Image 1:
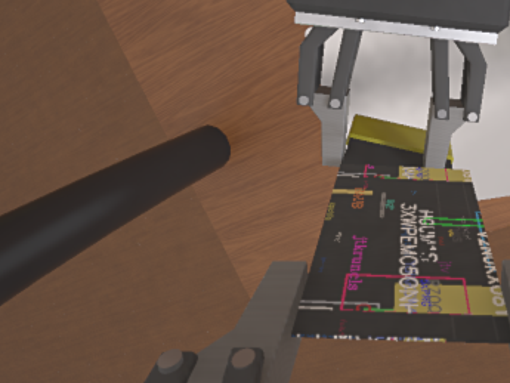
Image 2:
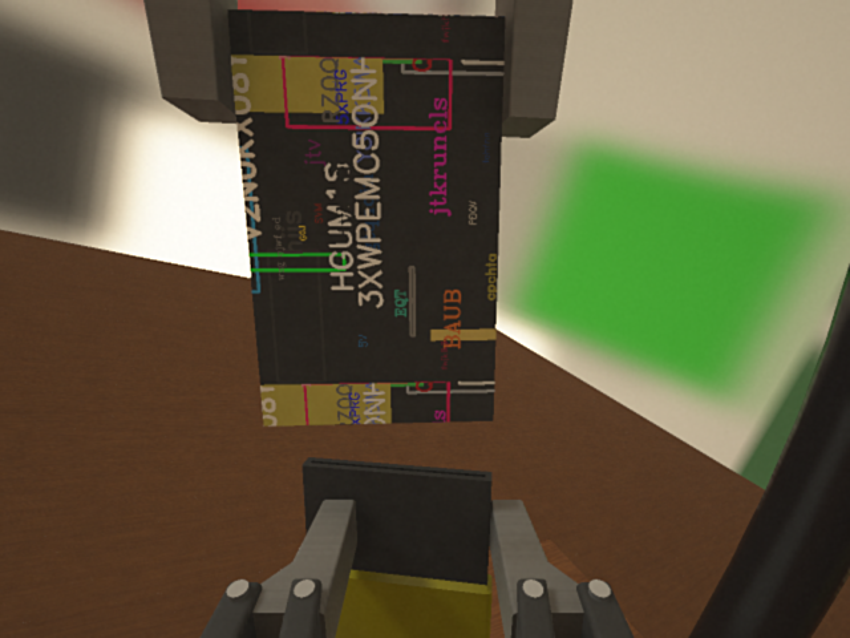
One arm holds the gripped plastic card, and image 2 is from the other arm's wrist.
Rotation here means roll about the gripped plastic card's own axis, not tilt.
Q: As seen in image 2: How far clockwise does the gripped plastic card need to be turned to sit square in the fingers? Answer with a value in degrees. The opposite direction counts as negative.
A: -4
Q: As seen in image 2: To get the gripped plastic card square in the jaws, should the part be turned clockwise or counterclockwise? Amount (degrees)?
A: counterclockwise, 4°
